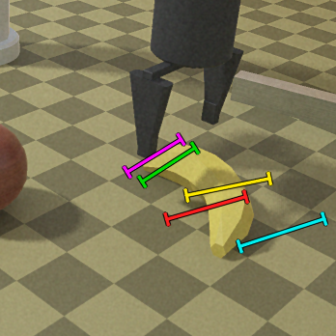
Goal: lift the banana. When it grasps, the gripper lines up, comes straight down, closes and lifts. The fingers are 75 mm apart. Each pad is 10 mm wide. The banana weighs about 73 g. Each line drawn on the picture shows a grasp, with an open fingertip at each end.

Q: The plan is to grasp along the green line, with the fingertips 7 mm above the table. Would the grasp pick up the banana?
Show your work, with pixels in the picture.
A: Open fingertips: (142, 181) and (194, 147)
Way in: clear.
The fingers overlap it by 18 mm from their tips.
Width at the pads: 27 mm
Once gripped, the pads press on it about 10° from head-on.
Weight: about 73 g
Center of mass: (209, 188), 50 mm horizontally from the middle of where it's gripped
The pads can hold that.
Answer: Yes
